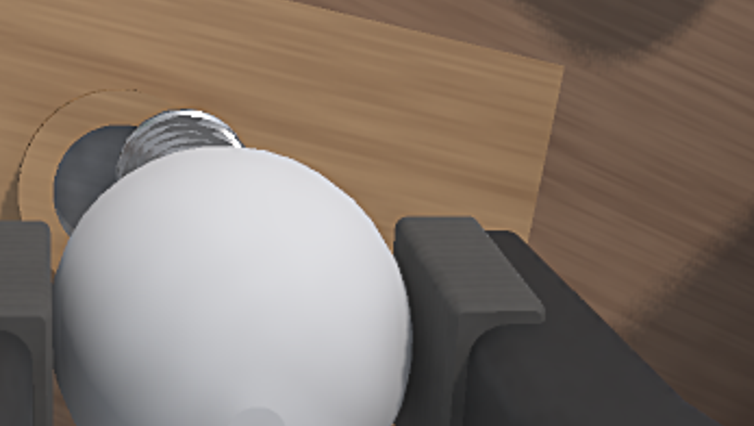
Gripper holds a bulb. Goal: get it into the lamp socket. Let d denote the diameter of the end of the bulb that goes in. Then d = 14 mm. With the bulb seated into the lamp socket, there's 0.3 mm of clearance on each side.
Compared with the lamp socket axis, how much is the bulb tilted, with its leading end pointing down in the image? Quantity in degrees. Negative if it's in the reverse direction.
-18.8
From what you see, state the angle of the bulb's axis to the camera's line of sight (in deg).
24.2°
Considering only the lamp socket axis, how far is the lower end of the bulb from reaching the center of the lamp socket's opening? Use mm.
Hard to tell from nearly end-on: about 0 to 14 mm. A side view would settle it.
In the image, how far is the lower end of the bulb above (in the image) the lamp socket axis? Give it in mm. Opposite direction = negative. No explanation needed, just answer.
+2.9
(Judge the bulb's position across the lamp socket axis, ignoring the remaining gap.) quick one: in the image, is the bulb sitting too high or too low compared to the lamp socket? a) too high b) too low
a
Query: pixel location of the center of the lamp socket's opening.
(120, 192)
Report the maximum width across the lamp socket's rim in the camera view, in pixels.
136 px
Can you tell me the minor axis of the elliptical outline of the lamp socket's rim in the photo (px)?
134 px
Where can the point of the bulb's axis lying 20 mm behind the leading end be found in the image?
(207, 260)
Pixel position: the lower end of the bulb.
(182, 168)
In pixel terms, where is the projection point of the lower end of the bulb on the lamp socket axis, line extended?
(123, 197)
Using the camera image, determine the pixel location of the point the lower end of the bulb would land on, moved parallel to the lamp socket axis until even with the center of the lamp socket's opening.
(176, 165)
